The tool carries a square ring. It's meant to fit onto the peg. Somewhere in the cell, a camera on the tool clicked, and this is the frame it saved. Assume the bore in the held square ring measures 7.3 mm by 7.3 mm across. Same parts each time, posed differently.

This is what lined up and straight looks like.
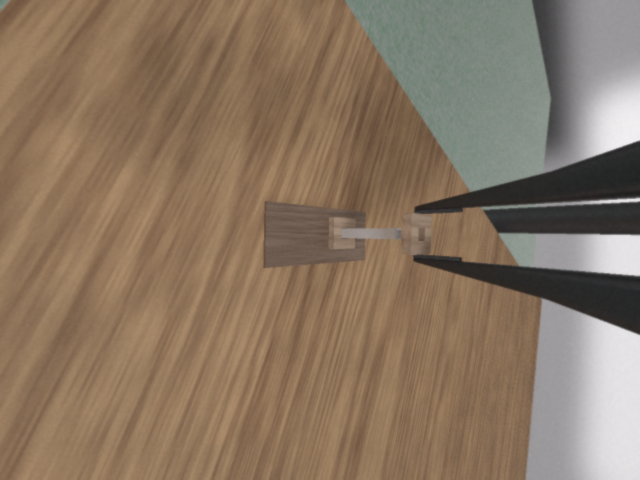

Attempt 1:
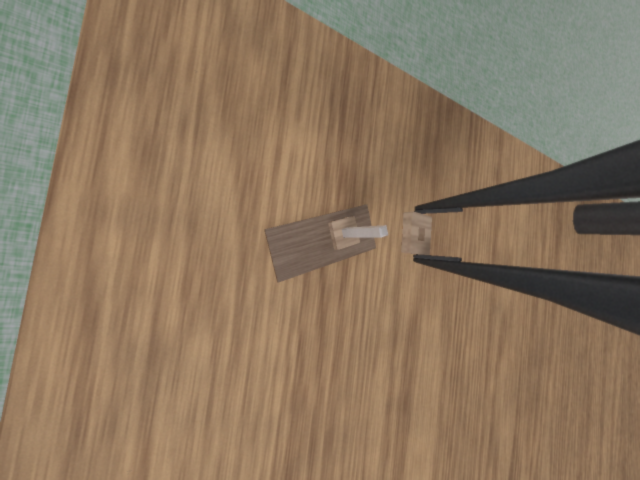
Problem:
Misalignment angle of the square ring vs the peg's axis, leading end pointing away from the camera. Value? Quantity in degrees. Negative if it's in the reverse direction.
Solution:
-14
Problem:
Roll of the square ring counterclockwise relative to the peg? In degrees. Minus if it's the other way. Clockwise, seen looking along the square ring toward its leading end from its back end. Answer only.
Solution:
-19
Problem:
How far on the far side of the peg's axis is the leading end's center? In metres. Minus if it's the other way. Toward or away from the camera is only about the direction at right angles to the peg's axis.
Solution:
0.0015
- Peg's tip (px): (384, 231)
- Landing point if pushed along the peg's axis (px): (386, 234)

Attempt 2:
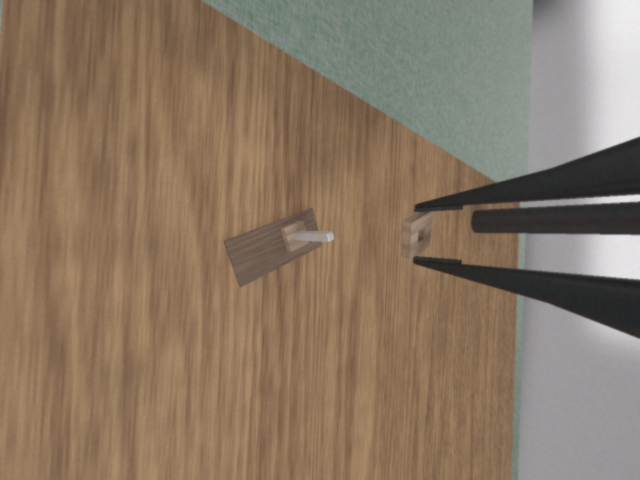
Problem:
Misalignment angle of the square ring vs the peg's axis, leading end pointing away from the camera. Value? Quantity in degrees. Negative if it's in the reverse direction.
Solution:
-2
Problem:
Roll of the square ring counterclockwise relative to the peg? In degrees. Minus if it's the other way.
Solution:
0
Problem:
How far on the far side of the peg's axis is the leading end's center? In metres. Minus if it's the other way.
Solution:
-0.0022
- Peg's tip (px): (331, 236)
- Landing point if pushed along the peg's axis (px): (329, 231)

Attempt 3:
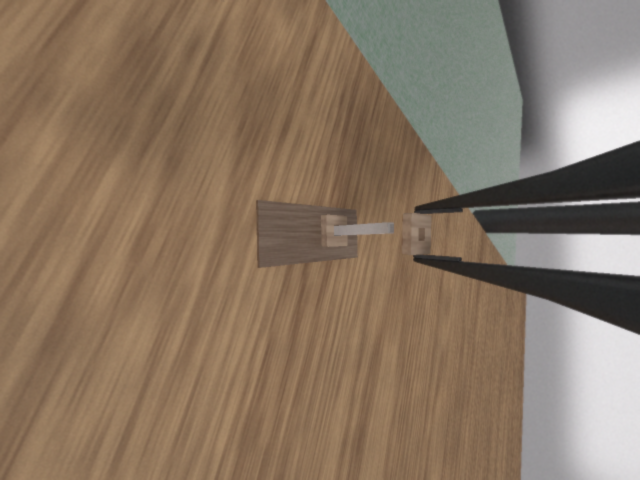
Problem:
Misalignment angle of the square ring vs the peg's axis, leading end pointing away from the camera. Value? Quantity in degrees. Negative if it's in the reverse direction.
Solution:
3
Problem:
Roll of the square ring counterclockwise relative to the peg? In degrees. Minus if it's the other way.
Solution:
-1
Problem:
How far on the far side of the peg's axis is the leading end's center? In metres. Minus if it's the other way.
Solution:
0.0012
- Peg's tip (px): (392, 227)
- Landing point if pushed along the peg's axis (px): (393, 234)

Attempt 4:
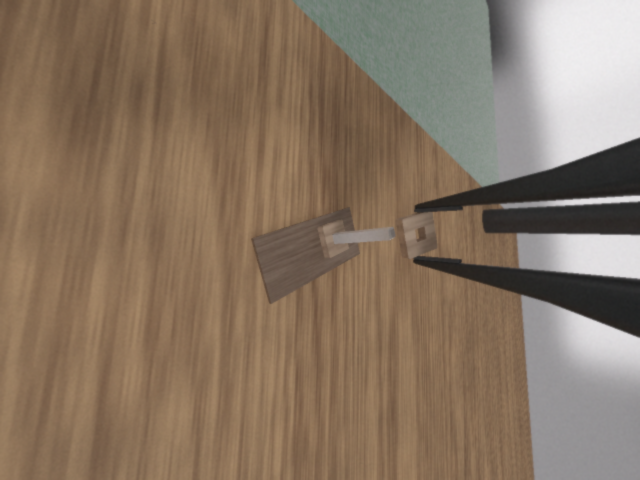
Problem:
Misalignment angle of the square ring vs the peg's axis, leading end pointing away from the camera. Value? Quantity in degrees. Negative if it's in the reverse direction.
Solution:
21
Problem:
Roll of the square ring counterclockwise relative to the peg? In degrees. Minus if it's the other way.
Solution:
-1
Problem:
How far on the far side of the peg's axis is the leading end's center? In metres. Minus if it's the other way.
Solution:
0.0035
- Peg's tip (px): (393, 233)
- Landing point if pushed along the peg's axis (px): (396, 235)

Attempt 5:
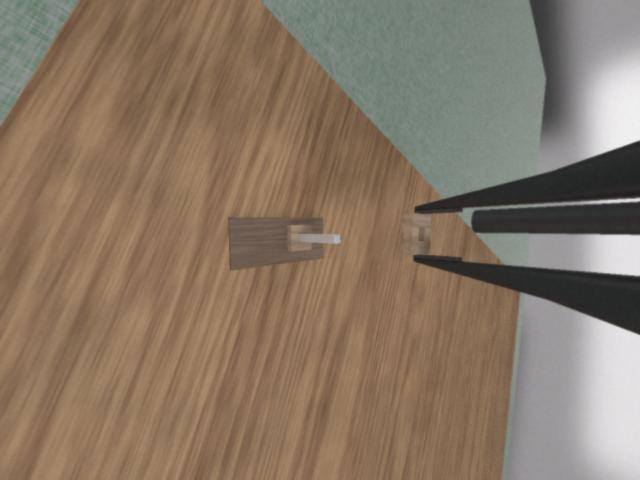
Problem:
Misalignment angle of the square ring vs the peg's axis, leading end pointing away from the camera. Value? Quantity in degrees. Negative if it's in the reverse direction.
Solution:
-2
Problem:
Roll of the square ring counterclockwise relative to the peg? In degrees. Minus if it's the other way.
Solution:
-3
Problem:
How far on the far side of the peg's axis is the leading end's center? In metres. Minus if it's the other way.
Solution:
-0.0004
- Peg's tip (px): (338, 238)
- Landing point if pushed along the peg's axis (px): (337, 233)

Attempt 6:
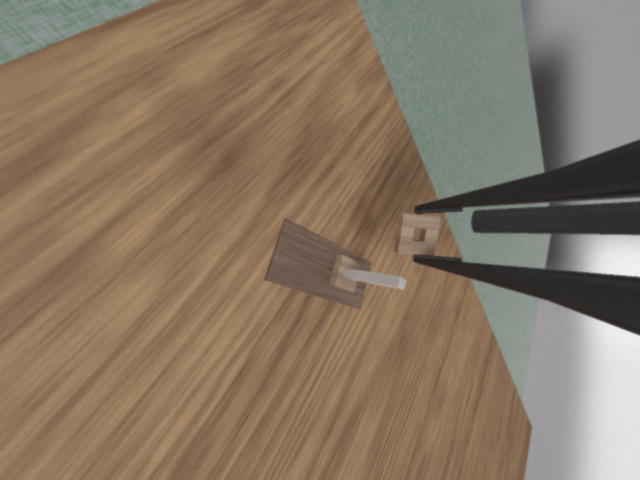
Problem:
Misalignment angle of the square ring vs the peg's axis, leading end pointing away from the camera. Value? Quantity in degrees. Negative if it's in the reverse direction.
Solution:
30
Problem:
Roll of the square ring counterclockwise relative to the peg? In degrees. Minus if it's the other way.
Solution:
20
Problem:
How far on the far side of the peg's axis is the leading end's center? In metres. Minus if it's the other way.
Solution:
-0.0051
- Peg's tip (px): (403, 283)
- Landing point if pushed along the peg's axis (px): (402, 233)

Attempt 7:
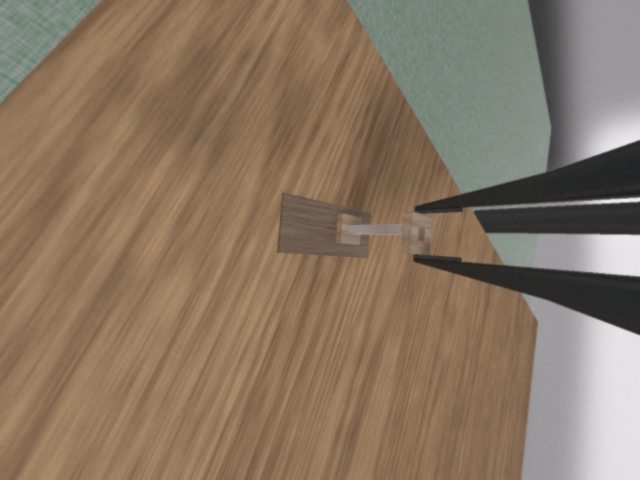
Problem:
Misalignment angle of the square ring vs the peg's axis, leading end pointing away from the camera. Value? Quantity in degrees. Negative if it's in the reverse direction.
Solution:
0
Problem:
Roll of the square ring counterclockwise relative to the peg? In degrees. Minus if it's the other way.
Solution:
1
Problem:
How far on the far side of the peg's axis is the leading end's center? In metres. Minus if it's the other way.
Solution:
-0.0154
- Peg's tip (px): (402, 229)
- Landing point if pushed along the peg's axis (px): (388, 233)
